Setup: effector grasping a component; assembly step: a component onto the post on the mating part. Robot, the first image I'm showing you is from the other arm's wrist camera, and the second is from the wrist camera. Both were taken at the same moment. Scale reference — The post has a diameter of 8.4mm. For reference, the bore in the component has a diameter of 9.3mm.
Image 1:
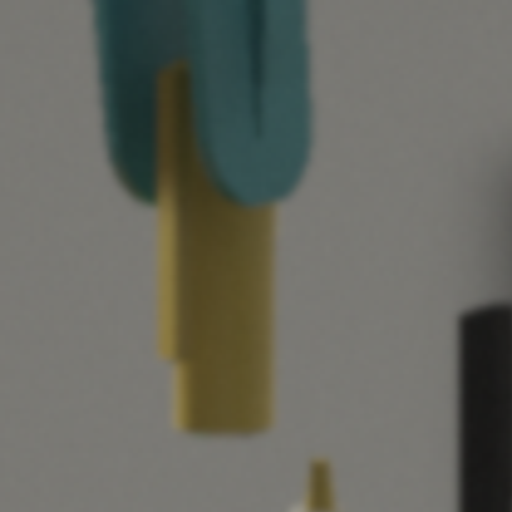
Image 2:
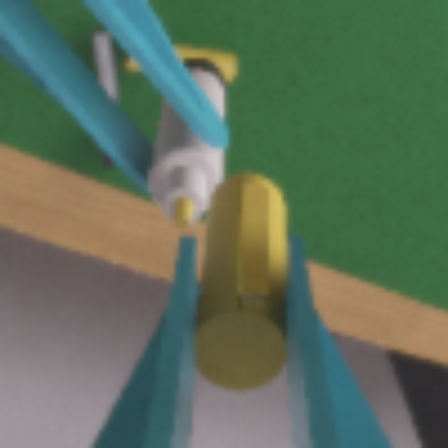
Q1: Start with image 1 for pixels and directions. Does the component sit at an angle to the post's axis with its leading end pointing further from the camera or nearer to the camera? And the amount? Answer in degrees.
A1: further, 1°
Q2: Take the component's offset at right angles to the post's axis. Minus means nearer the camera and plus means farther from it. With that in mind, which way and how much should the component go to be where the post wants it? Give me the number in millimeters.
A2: -3.6 mm
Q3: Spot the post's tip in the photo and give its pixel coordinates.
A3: x=320, y=459
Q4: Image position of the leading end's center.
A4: x=224, y=425
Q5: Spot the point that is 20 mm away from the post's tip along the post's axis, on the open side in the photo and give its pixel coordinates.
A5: x=320, y=304
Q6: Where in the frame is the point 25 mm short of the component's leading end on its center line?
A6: x=224, y=234
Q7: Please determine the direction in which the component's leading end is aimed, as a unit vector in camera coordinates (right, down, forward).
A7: [-0.02, 0.95, 0.30]
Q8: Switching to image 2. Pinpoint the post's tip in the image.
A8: x=180, y=223
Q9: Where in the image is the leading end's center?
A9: x=246, y=206
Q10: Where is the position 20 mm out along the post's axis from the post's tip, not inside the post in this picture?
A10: x=175, y=277
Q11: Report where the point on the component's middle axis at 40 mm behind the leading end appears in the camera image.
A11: x=240, y=325
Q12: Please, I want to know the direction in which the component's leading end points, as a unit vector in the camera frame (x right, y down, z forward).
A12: [0.03, -0.38, 0.93]
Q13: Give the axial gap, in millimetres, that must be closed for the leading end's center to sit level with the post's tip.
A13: 3.8 mm
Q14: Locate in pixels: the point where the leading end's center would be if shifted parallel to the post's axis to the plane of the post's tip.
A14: x=246, y=197
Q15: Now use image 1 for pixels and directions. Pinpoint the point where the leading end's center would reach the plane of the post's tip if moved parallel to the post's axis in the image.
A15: x=225, y=454
